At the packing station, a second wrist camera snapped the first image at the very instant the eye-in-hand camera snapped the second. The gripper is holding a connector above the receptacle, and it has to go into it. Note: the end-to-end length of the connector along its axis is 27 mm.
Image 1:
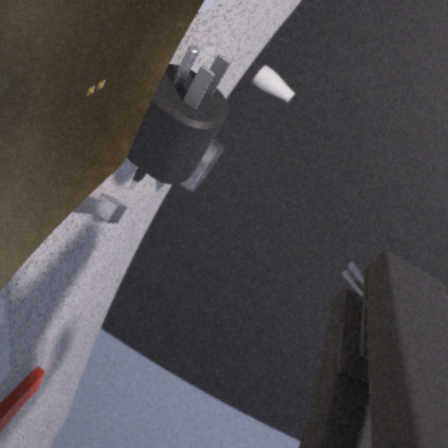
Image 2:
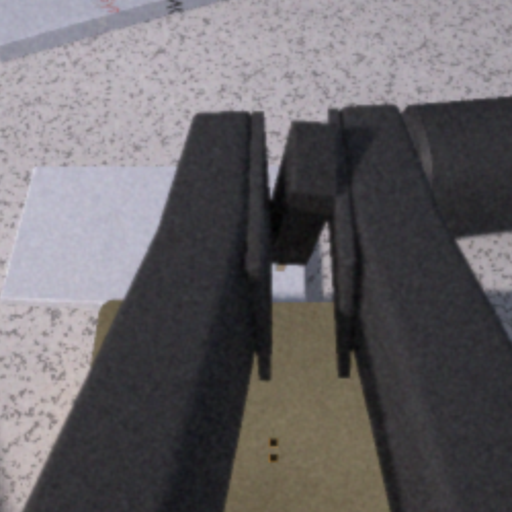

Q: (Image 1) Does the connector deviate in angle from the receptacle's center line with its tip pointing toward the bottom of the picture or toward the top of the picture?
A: up
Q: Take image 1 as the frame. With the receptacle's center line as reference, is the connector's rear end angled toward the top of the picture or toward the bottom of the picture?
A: down
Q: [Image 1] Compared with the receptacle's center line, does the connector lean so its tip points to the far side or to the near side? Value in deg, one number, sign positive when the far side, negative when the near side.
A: 7
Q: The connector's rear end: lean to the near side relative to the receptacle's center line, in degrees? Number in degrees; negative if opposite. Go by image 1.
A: 7
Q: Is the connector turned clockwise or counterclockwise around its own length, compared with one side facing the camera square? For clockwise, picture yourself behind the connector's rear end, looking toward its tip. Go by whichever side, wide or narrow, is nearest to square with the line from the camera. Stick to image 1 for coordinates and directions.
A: counterclockwise
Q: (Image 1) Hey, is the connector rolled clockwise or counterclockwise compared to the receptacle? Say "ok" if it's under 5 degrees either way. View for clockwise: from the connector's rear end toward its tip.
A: ok
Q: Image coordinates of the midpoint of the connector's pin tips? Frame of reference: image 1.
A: (347, 267)
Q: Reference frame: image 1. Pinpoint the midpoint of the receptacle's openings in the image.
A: (96, 87)
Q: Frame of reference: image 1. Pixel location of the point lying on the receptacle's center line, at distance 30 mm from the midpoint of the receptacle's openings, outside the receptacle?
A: (201, 164)
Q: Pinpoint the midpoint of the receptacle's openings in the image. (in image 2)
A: (273, 449)
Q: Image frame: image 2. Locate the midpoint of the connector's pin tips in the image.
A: (280, 255)
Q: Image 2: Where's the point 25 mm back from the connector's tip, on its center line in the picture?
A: (312, 163)
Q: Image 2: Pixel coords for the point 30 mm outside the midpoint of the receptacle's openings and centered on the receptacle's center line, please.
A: (276, 387)
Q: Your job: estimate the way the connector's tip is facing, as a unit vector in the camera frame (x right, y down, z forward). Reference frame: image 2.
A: [-0.06, 0.50, 0.86]
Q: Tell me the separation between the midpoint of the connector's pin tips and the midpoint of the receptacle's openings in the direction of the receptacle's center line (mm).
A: 68.9 mm
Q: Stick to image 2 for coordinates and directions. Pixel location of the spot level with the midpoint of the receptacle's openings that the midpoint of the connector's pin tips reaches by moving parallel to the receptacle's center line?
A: (273, 449)
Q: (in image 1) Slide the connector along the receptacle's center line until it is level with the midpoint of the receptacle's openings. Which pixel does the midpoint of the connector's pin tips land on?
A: (96, 87)
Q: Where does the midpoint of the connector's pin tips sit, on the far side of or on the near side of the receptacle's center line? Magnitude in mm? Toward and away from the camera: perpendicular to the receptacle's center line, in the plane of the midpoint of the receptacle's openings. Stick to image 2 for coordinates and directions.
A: far side, 0.1 mm
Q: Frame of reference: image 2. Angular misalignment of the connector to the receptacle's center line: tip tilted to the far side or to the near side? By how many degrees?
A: far side, 14 degrees
